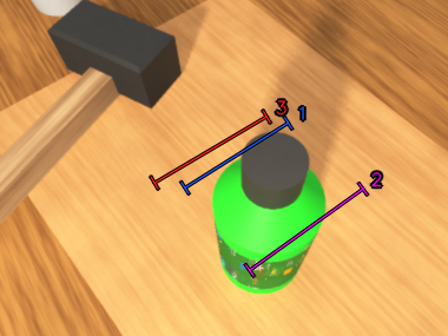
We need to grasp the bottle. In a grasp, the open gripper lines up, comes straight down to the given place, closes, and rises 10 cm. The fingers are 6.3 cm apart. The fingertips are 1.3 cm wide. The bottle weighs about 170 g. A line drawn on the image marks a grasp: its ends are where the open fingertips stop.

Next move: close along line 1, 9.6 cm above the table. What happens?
It slips out as the fingers close.
